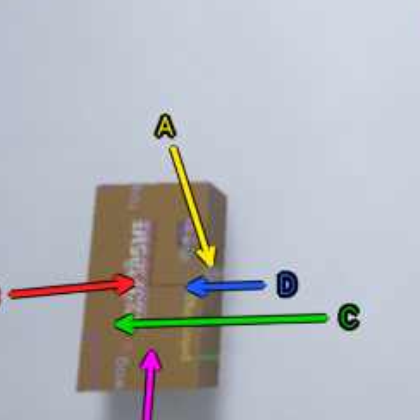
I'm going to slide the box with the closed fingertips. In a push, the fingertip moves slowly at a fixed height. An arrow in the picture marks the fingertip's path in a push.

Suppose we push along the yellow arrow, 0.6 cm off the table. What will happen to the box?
It slides, and turns clockwise by about 15° (seen from above).

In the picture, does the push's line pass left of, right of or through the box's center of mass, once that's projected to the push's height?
Right of it

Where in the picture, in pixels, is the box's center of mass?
(157, 286)

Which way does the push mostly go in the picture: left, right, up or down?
down
